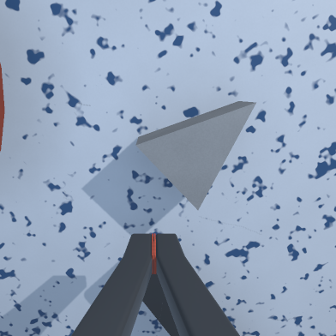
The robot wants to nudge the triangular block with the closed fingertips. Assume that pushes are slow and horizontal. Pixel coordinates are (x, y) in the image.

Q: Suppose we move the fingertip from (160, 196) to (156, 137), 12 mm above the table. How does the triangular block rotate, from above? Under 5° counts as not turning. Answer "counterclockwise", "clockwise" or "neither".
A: clockwise
